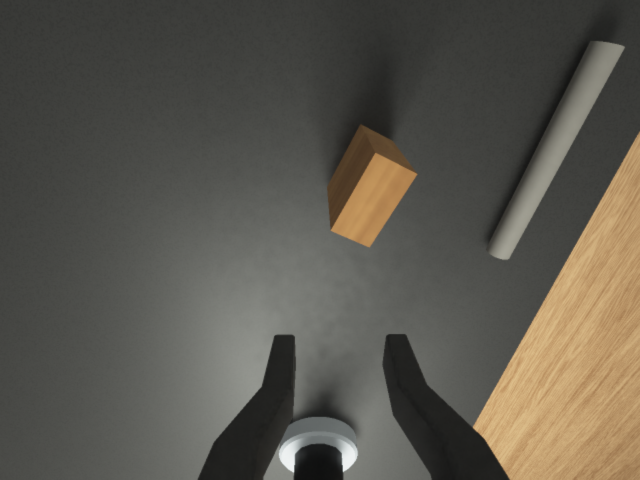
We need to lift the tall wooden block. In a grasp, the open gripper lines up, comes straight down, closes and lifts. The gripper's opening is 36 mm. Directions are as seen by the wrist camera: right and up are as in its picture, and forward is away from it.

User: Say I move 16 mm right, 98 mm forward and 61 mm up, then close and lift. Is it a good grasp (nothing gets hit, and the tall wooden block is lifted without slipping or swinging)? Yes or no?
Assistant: No

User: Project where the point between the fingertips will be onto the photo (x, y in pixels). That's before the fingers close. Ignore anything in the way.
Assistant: (355, 216)

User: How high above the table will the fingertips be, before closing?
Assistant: 31 mm

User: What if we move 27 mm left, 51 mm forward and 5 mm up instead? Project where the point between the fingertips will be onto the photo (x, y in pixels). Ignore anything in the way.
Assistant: (284, 312)

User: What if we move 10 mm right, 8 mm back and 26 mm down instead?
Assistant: (365, 425)

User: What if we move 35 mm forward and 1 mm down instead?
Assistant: (336, 332)

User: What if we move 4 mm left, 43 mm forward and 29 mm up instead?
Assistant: (327, 270)
